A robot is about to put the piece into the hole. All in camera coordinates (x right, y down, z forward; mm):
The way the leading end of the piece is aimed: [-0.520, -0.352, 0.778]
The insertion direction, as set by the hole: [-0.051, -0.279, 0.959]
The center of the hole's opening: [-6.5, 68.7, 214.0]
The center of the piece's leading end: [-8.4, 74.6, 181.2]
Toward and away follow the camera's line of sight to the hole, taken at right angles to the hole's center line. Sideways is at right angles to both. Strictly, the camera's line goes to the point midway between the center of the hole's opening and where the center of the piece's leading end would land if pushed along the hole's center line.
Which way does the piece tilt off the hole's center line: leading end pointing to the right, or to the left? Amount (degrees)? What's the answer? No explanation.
28° left

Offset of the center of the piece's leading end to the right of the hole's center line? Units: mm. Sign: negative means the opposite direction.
-4

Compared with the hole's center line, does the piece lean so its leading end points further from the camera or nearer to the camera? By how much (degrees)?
8° nearer

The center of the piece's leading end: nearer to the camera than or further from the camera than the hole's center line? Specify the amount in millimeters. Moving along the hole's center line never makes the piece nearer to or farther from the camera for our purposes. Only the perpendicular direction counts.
4 mm nearer
